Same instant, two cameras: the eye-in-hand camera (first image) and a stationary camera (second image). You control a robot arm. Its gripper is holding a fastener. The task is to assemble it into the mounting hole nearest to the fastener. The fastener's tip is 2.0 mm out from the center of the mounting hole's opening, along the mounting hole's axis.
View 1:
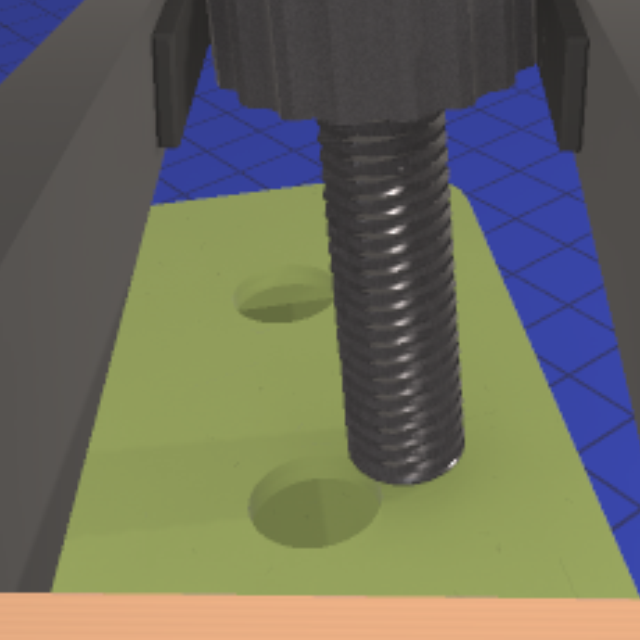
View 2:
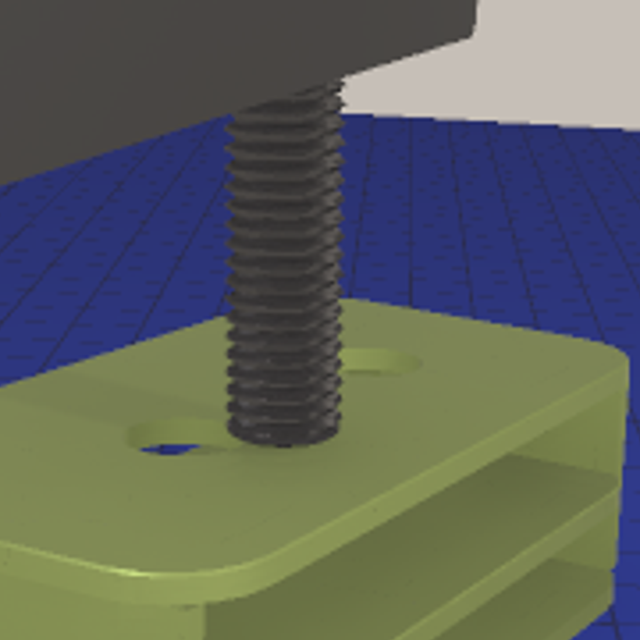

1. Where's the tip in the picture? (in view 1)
[406, 447]
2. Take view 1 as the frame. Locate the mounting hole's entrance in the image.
[315, 499]
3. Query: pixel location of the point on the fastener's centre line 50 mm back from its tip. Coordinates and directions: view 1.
[380, 107]
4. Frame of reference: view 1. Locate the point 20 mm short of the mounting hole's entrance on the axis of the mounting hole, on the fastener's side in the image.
[301, 367]
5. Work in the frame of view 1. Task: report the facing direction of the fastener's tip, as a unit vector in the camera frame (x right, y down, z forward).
[0.07, 0.94, 0.35]
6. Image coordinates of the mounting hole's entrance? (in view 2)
[184, 436]
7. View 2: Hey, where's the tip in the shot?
[284, 430]
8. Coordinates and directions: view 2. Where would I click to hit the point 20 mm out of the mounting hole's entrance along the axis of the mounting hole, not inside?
[185, 296]
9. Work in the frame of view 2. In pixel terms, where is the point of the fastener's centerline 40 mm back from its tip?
[285, 144]
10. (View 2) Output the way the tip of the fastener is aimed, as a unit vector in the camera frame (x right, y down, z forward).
[-0.06, 0.96, 0.29]
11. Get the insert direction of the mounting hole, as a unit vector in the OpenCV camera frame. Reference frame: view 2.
[-0.08, 0.96, 0.27]
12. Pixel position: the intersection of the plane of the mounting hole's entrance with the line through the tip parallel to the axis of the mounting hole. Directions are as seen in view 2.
[283, 444]
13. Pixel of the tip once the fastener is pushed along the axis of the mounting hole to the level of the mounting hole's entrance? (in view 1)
[407, 459]
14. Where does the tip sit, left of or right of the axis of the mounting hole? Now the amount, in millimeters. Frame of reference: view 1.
Right, 12.5 mm
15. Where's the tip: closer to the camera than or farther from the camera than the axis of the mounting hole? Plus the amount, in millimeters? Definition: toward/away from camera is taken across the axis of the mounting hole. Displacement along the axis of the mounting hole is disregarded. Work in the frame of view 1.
Farther, 5.8 mm
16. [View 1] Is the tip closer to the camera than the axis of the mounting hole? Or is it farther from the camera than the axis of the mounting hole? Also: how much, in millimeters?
Farther, 5.8 mm
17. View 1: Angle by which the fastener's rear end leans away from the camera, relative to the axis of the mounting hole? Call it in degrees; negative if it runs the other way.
-1
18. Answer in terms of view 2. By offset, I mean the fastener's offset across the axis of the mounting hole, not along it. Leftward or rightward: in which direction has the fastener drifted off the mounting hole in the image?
Rightward
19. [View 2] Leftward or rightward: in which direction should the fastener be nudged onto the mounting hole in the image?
Leftward
